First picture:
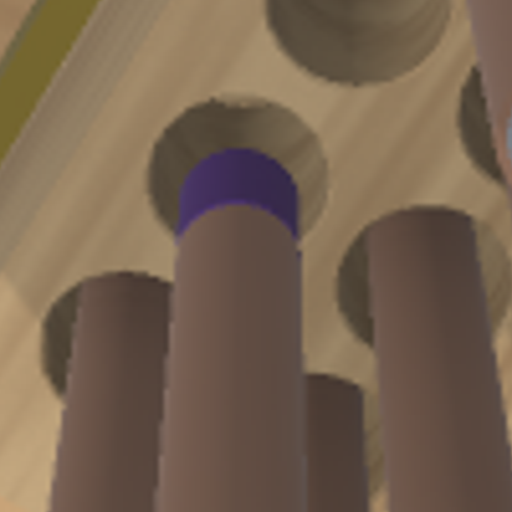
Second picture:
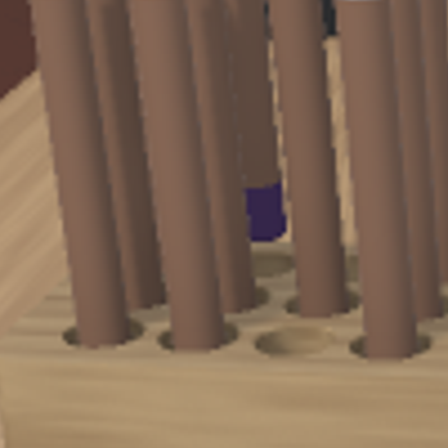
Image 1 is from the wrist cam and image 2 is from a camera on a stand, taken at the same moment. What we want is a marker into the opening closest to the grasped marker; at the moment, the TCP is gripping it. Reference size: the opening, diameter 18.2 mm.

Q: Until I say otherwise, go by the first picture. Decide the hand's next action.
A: It's lined up and straight, so slide it straight in.
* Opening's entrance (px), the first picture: (240,182)
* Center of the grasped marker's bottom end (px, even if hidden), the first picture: (239,199)
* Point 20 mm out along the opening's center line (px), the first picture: (237,268)
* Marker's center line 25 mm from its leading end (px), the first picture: (236,313)
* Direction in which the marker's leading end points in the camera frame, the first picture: [-0.02, -0.50, 0.86]
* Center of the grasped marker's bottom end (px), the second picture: (263,235)
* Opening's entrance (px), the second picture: (261,264)
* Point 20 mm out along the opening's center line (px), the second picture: (252,186)
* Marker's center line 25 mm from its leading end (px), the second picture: (252,137)
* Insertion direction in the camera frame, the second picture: [0.02, 0.90, 0.45]
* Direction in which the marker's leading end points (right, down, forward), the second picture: [0.02, 0.90, 0.45]
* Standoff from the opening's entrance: 7.2 mm
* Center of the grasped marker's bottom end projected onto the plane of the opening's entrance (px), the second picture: (266,263)
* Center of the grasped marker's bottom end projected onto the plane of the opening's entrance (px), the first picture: (240,170)

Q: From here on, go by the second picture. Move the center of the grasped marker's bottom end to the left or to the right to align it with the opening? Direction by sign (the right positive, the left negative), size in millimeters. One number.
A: -1.3

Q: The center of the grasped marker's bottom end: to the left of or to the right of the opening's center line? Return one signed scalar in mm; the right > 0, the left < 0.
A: 1.3

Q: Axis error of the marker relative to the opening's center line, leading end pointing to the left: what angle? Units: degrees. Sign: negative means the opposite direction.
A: 0
